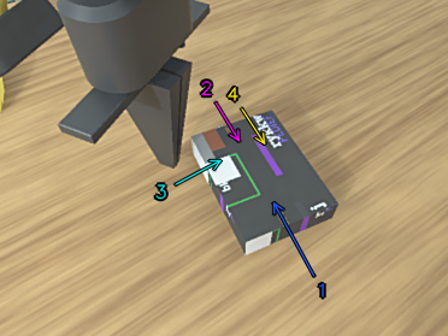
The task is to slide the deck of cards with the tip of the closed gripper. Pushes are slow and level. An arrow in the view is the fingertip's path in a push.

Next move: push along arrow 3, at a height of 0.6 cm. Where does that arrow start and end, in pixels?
From (175, 184) to (220, 160)

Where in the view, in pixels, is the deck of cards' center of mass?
(259, 176)

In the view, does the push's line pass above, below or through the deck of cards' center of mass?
Above it

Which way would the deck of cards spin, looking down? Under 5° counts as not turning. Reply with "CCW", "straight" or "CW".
CW
